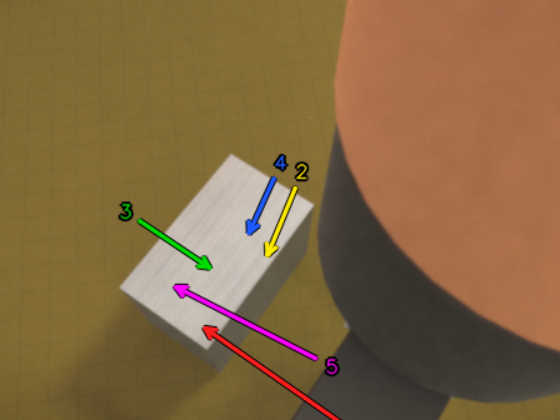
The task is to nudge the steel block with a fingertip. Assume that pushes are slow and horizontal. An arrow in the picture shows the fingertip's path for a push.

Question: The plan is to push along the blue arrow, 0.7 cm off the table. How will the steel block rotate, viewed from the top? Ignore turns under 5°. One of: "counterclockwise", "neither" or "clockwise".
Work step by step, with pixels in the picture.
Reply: The push goes from [273, 178] to [249, 232].
In the picture, it goes mostly down.
The center of mass is at [225, 268]. Projected to the push's height, it's at [228, 281].
The push's line passes through the center of mass.
Pushing down, through the center of mass, slides it with almost no turn.
Answer: neither
